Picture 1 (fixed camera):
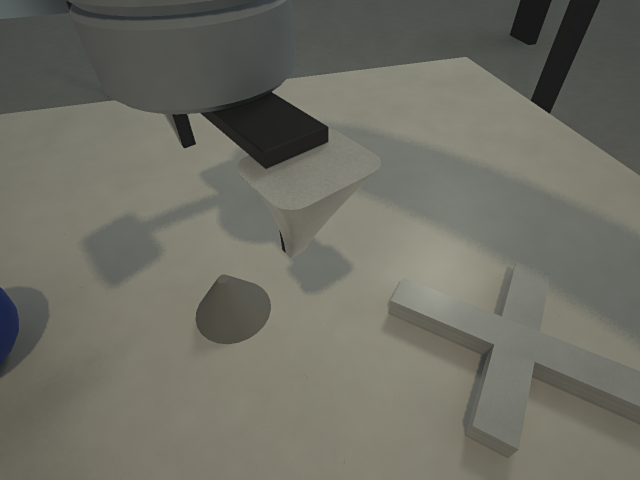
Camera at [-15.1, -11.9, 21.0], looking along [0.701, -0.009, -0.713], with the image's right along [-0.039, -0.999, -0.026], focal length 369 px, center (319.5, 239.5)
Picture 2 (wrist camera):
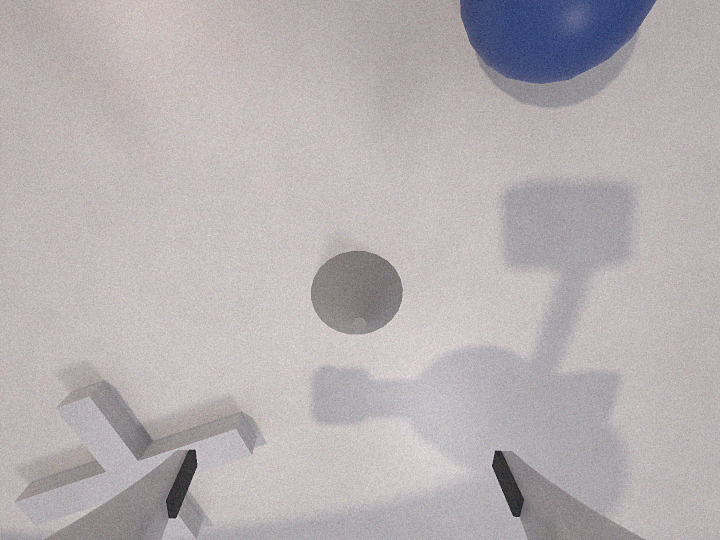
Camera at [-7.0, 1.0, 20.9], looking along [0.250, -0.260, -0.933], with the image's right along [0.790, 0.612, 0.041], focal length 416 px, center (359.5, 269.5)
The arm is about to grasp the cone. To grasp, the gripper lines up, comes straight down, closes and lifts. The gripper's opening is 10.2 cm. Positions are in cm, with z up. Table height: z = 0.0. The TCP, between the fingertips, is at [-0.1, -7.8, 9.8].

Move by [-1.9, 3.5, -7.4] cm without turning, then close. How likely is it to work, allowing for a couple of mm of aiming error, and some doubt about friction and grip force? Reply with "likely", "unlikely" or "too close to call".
unlikely

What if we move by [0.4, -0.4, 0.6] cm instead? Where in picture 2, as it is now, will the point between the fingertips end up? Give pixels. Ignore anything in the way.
[350, 484]

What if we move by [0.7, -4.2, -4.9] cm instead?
[305, 439]
